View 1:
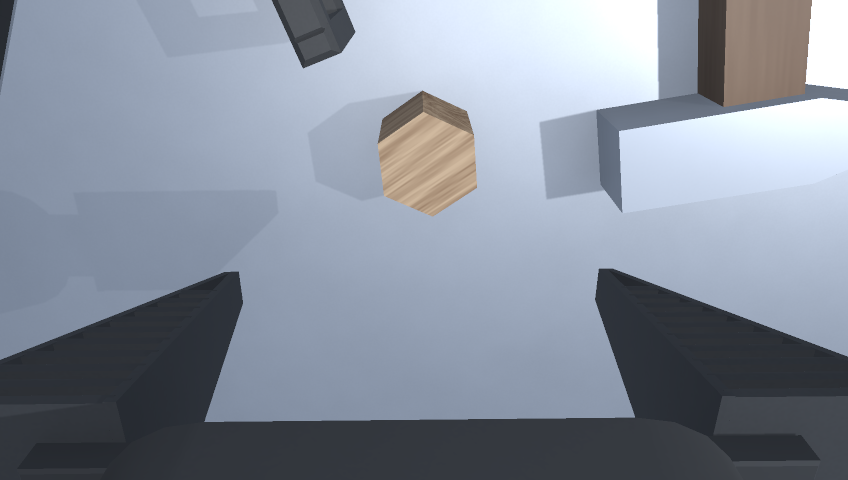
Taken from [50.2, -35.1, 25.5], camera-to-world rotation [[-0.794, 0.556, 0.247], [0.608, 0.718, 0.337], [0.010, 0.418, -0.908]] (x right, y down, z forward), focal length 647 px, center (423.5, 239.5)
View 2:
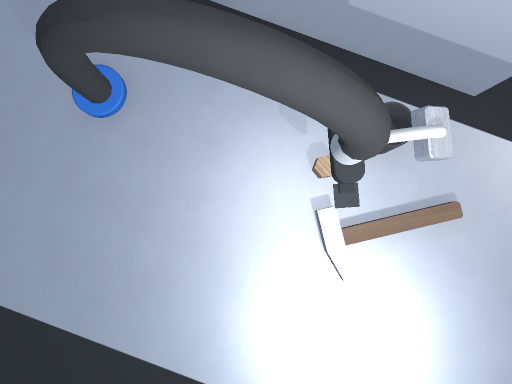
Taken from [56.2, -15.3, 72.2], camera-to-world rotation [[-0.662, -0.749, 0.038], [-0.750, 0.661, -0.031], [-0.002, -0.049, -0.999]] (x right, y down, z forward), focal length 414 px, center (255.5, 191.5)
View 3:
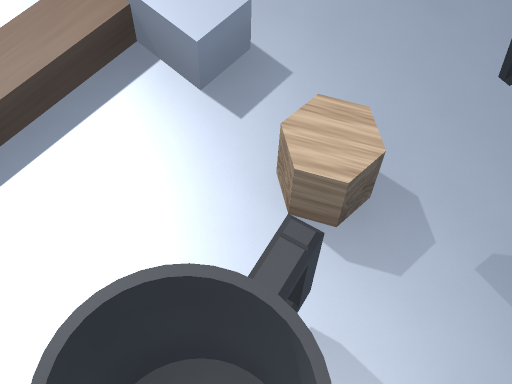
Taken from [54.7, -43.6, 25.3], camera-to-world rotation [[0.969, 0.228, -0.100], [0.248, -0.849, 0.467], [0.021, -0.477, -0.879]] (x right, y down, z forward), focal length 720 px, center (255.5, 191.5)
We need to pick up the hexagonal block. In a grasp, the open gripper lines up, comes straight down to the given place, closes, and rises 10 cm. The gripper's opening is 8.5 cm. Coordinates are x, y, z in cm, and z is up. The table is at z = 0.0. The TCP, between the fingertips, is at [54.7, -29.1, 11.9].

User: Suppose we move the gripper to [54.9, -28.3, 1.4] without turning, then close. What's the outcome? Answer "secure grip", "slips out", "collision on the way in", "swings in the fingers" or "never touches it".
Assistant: secure grip
